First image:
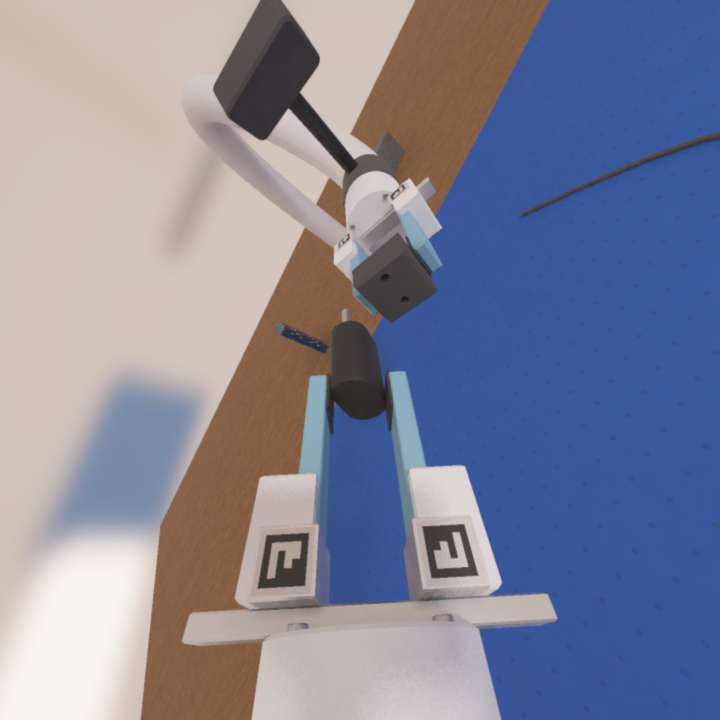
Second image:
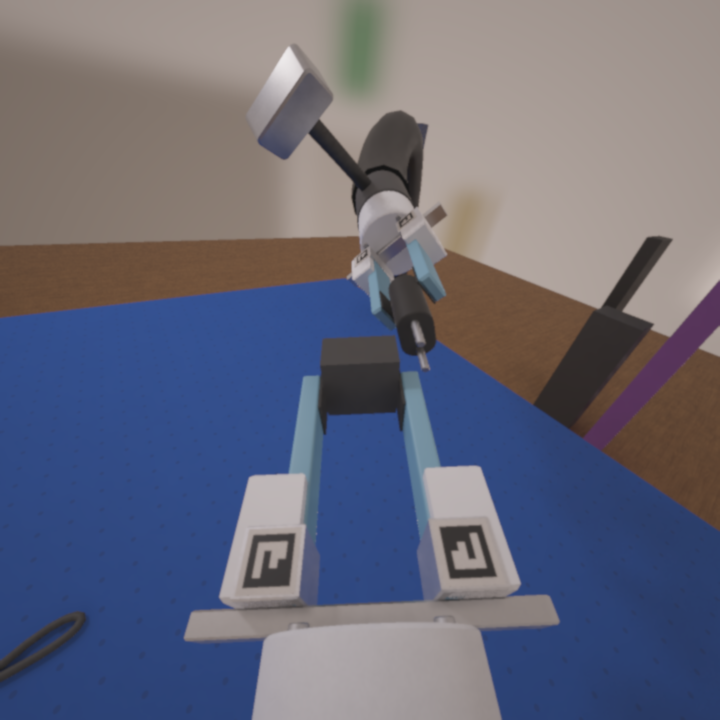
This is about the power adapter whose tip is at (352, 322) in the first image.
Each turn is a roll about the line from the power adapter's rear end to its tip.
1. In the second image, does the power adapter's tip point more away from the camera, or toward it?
toward
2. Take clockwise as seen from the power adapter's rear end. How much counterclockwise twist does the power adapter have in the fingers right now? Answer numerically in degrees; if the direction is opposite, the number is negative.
+24.8
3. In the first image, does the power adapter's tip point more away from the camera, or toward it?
away
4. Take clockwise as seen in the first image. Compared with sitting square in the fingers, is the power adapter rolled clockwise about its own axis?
no
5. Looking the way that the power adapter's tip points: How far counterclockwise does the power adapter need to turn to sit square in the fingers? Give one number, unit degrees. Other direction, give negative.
-24.8
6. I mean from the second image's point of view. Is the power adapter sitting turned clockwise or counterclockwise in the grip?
clockwise
